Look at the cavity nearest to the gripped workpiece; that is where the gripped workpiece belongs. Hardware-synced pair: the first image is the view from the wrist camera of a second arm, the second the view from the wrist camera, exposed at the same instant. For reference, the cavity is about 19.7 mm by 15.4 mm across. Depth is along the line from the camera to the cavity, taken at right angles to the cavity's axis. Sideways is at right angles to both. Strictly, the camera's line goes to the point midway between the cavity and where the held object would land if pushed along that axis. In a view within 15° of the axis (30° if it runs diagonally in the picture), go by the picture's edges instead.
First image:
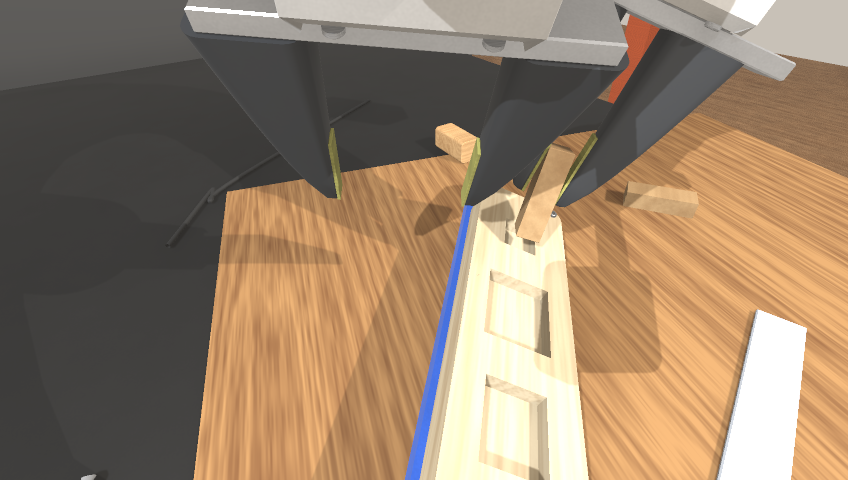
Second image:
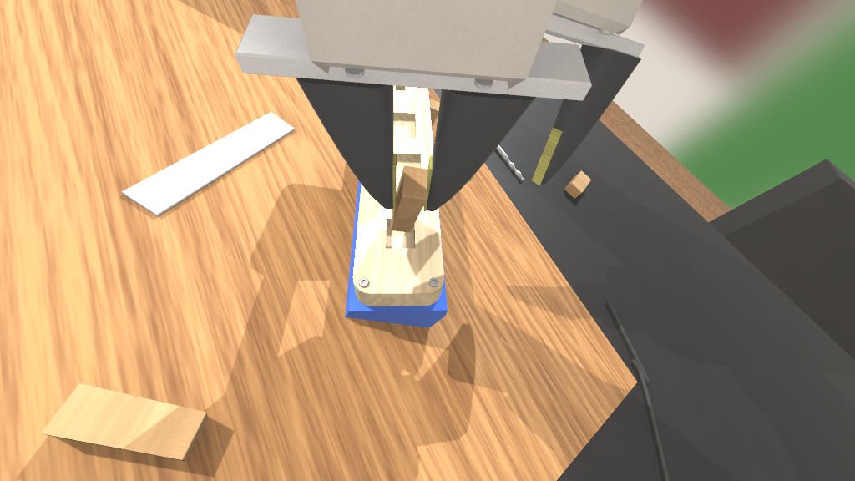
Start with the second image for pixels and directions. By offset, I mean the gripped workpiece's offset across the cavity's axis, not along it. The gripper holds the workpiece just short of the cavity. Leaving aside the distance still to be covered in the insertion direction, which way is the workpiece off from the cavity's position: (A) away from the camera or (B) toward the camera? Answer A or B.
A
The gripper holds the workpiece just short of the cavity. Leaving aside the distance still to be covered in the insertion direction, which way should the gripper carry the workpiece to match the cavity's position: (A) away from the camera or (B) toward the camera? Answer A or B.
B
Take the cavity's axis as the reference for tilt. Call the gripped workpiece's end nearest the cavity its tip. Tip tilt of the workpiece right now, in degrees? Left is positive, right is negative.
+8°
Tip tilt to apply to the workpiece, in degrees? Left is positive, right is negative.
-8°
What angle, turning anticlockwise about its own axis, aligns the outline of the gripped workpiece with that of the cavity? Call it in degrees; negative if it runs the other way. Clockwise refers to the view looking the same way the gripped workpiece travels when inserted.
3
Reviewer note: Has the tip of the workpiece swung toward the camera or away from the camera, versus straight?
The tip has swung 15° away from the camera.
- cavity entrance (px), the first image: [520, 236]
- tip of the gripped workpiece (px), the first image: [526, 233]
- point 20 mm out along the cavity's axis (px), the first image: [542, 204]
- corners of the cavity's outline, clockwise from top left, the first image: [506, 218], [534, 230], [535, 255], [504, 242]
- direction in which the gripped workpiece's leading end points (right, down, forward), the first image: [-0.25, 0.88, 0.42]
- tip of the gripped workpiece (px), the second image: [401, 218]
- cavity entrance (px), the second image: [400, 233]
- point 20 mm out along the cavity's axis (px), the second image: [401, 209]
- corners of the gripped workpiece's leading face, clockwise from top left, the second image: [392, 205], [411, 207], [409, 232], [390, 230]
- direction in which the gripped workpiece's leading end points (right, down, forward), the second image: [-0.22, 0.33, 0.92]
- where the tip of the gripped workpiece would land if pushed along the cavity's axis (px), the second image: [400, 225]
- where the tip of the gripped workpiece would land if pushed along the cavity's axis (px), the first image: [519, 242]
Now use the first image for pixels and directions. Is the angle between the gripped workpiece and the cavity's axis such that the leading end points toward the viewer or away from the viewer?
toward
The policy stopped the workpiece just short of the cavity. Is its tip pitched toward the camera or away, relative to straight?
Its tip is pitched toward the camera.
